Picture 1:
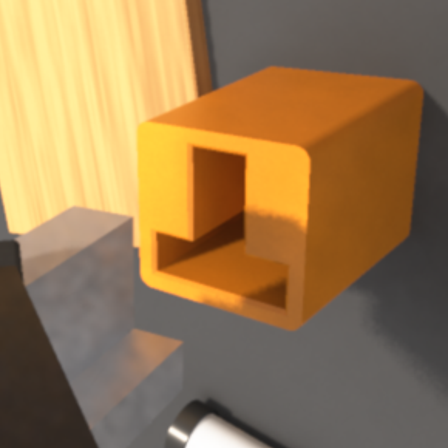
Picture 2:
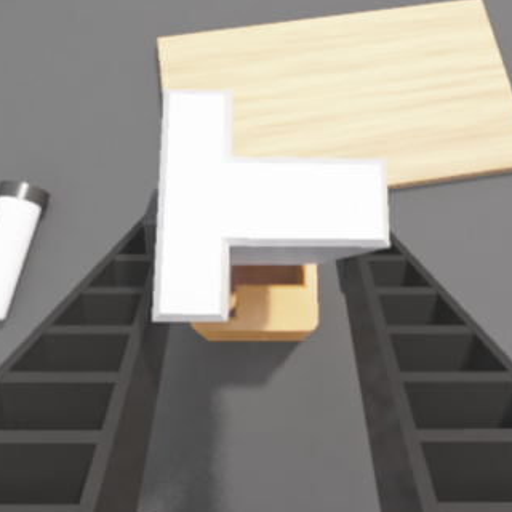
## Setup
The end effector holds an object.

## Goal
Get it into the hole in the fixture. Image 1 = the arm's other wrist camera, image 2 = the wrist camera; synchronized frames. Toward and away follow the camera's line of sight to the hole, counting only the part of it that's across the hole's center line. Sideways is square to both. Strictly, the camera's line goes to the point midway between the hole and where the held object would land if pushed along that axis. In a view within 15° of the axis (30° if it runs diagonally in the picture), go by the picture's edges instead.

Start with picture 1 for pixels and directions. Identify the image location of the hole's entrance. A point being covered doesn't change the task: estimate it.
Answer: x=216, y=223
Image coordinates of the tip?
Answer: x=107, y=289
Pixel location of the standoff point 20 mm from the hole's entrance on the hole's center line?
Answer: x=166, y=254
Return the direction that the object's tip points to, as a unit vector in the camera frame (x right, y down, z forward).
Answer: [0.60, -0.32, 0.73]
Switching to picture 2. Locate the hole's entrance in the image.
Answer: x=254, y=265
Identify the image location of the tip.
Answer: x=253, y=241
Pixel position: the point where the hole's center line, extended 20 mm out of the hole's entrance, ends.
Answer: x=254, y=254
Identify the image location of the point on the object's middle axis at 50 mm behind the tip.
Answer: x=261, y=227
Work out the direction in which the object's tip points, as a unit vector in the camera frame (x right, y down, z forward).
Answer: [-0.06, 0.26, 0.96]
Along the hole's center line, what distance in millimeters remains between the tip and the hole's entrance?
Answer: 40 mm
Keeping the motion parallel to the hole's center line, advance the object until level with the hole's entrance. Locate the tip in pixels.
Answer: x=254, y=265
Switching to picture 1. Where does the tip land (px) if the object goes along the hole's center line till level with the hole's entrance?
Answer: x=215, y=223
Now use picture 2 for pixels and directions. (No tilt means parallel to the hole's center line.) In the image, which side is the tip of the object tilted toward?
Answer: Left
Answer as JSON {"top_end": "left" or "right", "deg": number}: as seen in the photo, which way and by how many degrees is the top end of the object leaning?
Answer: {"top_end": "right", "deg": 2}
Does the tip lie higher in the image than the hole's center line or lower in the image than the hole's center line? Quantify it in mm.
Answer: 0 mm
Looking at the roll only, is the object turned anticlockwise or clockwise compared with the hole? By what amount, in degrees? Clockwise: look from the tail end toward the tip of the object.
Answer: 0°
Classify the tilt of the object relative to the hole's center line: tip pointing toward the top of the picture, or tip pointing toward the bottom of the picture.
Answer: Up
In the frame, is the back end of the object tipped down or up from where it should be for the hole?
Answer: down
